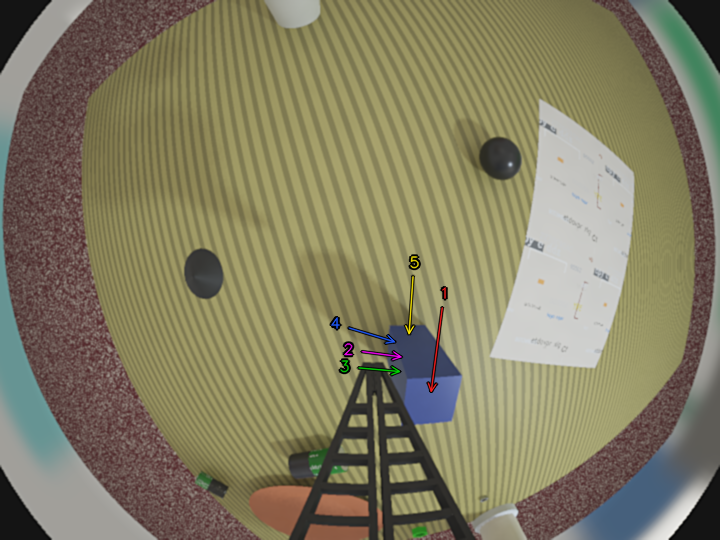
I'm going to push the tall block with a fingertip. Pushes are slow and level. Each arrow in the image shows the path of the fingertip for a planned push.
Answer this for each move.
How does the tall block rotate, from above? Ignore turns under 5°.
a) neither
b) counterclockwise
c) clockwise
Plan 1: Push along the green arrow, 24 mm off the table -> b
